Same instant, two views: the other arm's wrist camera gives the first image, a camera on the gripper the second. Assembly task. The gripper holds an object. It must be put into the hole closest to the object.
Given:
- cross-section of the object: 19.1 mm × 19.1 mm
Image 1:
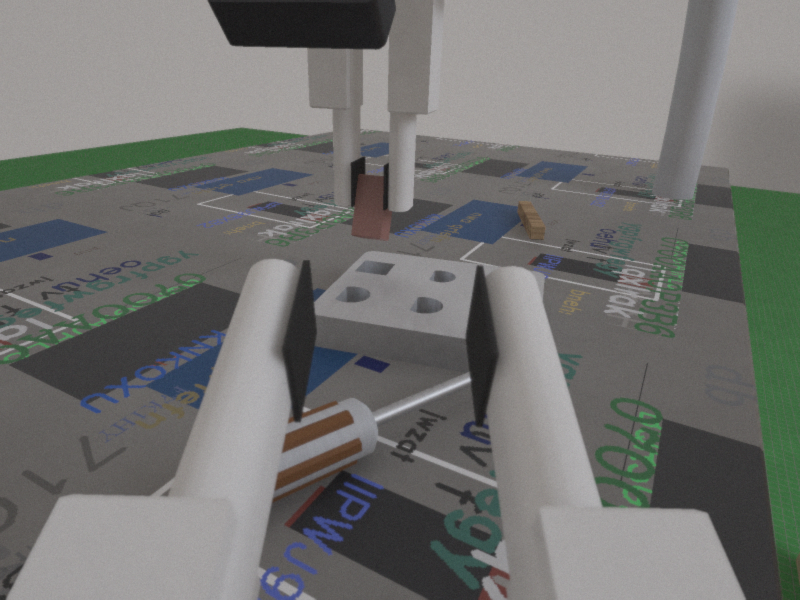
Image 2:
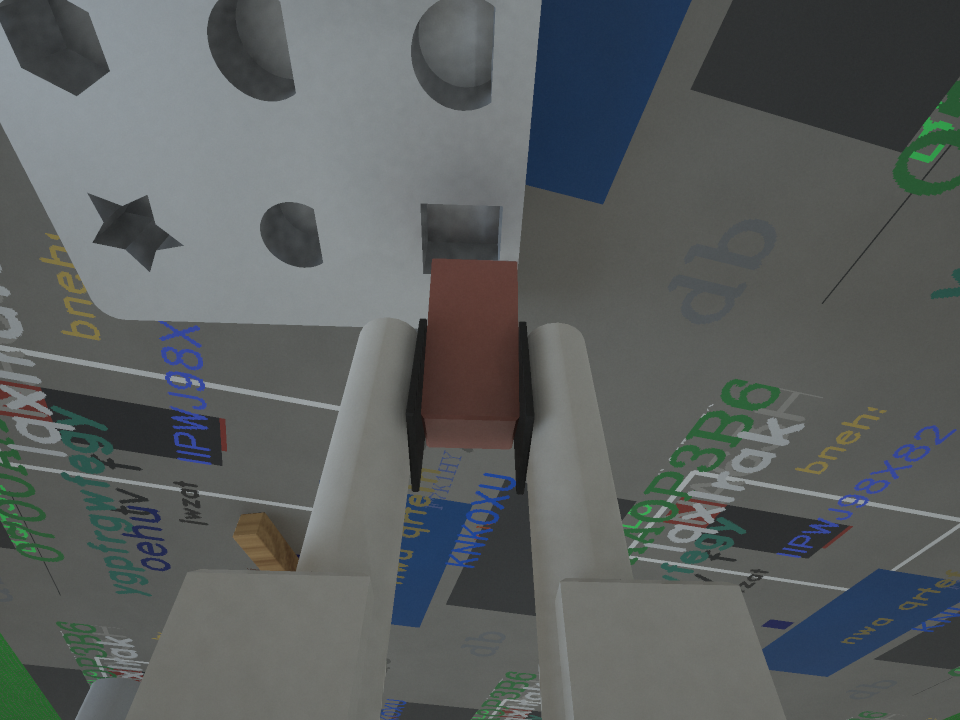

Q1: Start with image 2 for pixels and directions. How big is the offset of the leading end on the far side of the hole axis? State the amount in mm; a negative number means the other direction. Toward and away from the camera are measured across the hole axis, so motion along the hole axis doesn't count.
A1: -0.3
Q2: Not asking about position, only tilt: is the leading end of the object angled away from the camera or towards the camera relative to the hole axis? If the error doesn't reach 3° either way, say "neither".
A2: Towards
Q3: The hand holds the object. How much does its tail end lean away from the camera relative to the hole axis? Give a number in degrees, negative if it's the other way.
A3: 21.9
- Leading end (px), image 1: (370, 238)
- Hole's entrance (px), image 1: (375, 267)
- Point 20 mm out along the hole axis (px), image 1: (375, 238)
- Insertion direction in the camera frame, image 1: [-0.03, 0.91, 0.42]
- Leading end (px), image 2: (474, 282)
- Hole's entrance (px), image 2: (461, 241)
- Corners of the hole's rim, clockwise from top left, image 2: (420, 203), (503, 206), (498, 276), (423, 273)
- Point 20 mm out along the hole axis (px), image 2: (458, 283)
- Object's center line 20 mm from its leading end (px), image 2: (471, 356)
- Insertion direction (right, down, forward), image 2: [0.01, -0.66, 0.75]
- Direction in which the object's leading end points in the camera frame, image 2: [0.02, -0.89, 0.45]
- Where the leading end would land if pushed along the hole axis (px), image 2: (475, 241)
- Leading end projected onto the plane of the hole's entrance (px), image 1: (369, 266)
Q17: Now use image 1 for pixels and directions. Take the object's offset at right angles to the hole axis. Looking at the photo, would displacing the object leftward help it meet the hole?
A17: No
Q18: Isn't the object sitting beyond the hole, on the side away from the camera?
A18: Yes
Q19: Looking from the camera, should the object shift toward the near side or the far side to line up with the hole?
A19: Near side
